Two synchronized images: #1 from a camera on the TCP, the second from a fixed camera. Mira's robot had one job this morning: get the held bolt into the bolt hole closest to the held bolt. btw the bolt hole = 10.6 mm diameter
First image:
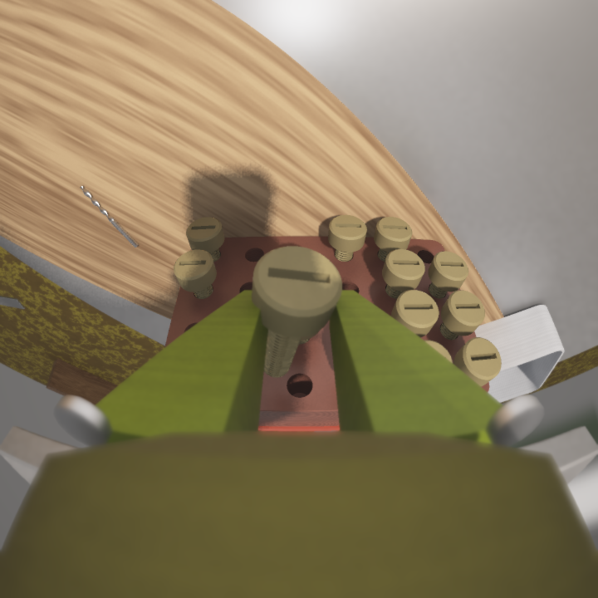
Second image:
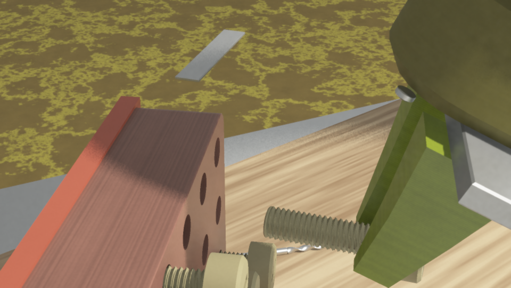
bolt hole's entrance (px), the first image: (299, 385)
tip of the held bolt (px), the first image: (275, 364)
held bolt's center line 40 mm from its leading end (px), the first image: (293, 295)
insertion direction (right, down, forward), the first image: [0.00, 0.58, 0.81]
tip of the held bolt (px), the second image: (267, 221)
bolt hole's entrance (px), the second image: (186, 232)
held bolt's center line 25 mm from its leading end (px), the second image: (349, 236)
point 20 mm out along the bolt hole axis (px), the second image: (253, 238)
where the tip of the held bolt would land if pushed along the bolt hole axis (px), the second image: (192, 215)
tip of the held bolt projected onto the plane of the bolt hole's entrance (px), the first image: (279, 386)

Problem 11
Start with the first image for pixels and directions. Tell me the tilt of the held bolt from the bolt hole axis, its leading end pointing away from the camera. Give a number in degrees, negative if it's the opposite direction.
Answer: 1

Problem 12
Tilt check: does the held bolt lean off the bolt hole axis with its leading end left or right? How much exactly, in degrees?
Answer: left, 10°

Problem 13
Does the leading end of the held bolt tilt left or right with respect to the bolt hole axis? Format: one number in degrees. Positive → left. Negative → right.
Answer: 10

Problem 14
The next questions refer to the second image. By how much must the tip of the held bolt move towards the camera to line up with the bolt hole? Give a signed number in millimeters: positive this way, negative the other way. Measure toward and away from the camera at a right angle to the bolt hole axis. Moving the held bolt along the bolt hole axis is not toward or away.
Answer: 6.4

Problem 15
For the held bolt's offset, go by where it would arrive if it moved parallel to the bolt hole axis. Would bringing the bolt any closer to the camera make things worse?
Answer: No
